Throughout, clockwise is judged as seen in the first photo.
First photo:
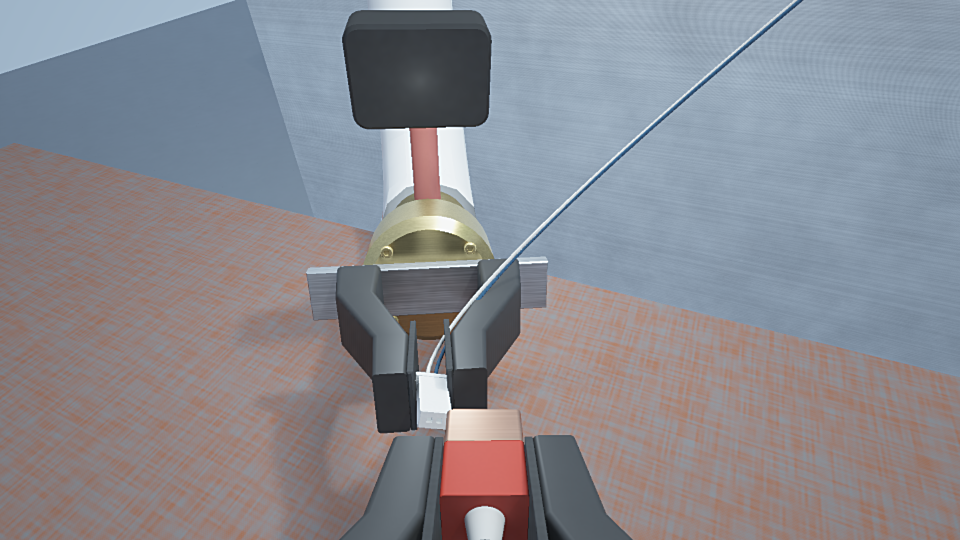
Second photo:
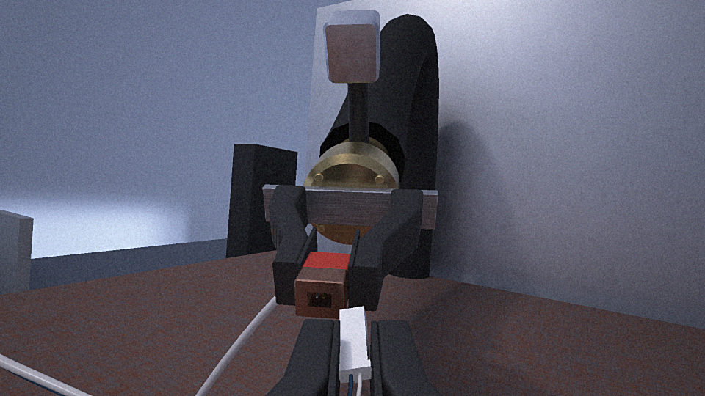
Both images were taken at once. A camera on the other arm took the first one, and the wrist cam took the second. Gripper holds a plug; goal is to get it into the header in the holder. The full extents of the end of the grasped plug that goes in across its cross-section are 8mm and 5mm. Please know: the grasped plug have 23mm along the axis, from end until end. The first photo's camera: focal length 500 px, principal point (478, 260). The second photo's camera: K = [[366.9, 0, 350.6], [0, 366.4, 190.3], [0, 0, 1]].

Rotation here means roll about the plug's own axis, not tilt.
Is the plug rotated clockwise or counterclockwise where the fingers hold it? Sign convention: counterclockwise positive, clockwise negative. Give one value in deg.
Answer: -11
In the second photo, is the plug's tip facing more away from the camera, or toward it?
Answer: away
